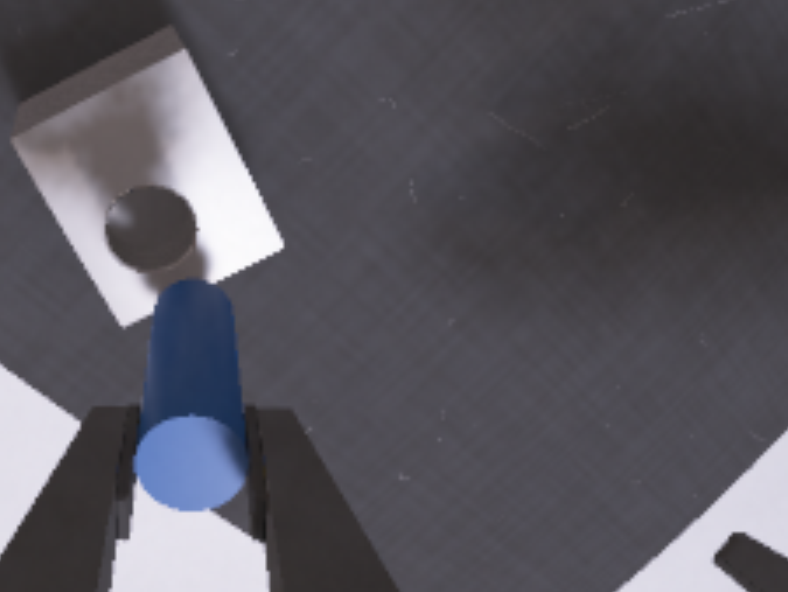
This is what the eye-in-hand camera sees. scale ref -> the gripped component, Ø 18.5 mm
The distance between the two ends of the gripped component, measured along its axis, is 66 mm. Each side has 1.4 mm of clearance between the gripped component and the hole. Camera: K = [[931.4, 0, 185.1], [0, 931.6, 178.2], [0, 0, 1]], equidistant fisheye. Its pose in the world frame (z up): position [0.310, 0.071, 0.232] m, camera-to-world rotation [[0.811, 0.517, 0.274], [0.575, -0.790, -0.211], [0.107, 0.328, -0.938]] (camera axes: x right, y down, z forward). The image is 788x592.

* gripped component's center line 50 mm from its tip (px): (192, 419)
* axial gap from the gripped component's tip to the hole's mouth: 12.8 mm
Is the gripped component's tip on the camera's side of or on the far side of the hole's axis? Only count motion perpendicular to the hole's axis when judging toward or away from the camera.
far side
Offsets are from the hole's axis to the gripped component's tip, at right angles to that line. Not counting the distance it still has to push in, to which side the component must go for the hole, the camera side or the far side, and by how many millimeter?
To the camera side, 17.9 mm.
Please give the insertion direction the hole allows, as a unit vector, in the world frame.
[0.00, 0.00, -1.00]
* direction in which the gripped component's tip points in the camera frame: [0.01, -0.23, 0.97]
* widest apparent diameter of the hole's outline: 91 px
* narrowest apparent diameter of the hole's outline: 83 px
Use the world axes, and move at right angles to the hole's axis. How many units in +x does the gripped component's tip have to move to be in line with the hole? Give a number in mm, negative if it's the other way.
-16.5
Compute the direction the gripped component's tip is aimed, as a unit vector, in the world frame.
[0.16, -0.02, -0.99]
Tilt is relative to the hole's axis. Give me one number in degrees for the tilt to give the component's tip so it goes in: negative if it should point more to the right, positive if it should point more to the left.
+6°
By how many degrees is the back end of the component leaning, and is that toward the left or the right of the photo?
6°, toward the left.
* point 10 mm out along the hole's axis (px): (154, 247)
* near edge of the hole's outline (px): (141, 188)
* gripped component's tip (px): (193, 316)
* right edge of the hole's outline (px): (195, 220)
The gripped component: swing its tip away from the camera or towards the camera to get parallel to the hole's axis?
towards
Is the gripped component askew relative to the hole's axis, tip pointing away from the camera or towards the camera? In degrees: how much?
away, 7°
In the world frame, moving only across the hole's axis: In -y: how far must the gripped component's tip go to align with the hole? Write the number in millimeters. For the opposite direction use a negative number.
-8.6
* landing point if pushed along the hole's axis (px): (187, 291)
